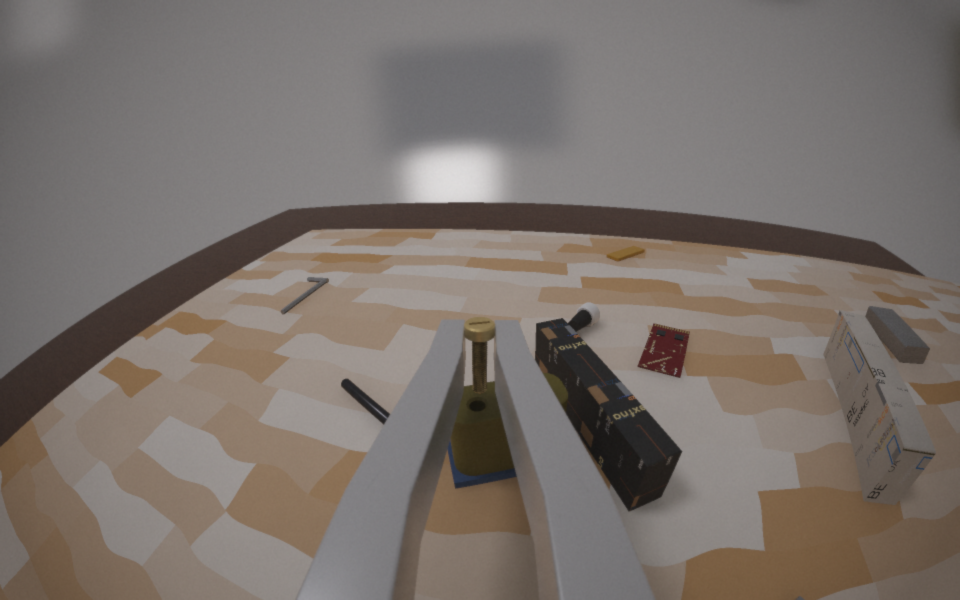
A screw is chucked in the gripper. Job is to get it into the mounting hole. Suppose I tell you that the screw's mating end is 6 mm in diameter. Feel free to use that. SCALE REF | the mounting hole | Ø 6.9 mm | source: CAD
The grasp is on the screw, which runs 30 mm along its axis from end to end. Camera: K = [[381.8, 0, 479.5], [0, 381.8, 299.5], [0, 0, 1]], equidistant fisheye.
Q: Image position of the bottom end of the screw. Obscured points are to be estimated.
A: (479, 389)
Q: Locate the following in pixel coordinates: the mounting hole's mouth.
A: (477, 404)
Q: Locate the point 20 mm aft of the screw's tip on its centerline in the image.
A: (479, 346)
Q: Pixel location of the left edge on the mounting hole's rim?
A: (468, 404)
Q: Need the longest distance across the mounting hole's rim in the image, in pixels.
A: 17
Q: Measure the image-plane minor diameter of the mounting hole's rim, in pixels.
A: 11
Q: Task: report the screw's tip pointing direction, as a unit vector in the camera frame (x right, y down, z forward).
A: [0.00, 0.91, 0.40]
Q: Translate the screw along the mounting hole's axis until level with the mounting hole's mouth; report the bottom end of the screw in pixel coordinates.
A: (480, 402)
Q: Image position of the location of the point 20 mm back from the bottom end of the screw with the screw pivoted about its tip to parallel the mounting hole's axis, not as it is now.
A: (476, 348)
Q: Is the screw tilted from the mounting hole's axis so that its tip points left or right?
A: left
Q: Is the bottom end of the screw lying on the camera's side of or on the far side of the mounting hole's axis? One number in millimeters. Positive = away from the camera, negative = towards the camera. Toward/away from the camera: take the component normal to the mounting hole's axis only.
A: 1
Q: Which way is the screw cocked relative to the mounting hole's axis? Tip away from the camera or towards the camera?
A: towards
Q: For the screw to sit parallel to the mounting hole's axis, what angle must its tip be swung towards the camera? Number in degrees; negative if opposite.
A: -3
